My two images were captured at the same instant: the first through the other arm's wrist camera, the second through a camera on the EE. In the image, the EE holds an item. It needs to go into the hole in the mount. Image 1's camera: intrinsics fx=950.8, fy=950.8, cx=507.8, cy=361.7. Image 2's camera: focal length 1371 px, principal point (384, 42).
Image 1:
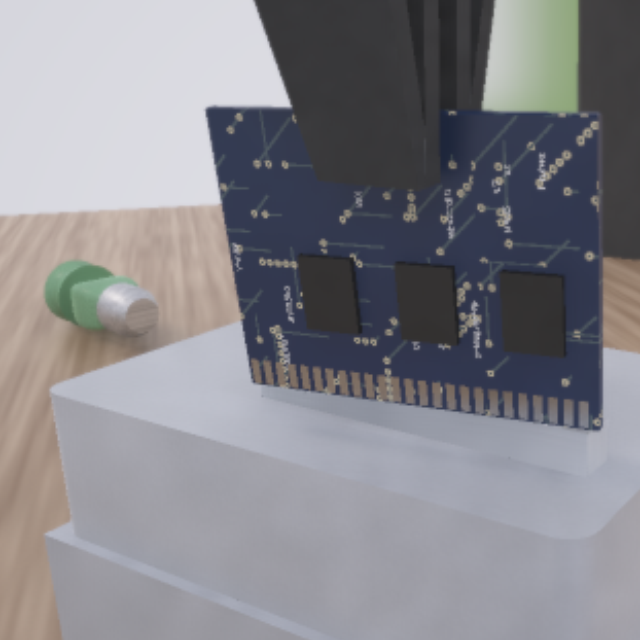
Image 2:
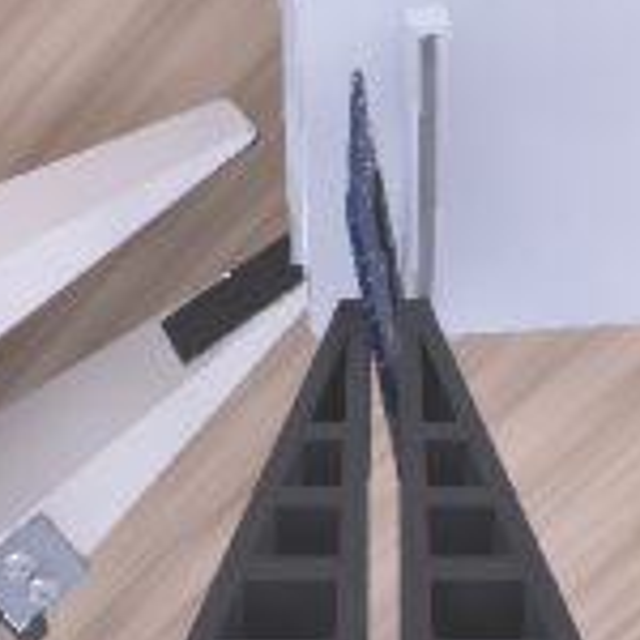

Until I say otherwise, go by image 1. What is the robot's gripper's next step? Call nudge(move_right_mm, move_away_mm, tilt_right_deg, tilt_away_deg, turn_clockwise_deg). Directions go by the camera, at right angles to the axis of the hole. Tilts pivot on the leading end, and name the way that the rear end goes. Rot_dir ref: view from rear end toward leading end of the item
nudge(0.5, 8.0, 3, 5, 9)

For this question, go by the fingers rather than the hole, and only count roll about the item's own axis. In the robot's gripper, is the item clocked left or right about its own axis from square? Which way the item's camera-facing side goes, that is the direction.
Right
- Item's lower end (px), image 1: (416, 403)
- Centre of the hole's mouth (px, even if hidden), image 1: (419, 386)
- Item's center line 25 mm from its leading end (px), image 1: (399, 222)
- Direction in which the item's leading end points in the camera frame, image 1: [0.05, 0.91, 0.41]
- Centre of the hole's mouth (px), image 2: (426, 184)
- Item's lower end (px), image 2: (383, 212)
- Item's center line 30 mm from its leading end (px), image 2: (383, 336)
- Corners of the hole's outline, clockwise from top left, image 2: (420, 36), (437, 35), (431, 317), (416, 318)
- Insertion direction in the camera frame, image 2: [-0.10, -0.46, 0.88]
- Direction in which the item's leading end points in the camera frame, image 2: [0.00, -0.46, 0.89]
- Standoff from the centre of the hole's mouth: 0.0006 m
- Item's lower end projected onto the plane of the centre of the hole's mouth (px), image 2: (383, 209)
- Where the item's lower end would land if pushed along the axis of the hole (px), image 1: (416, 408)
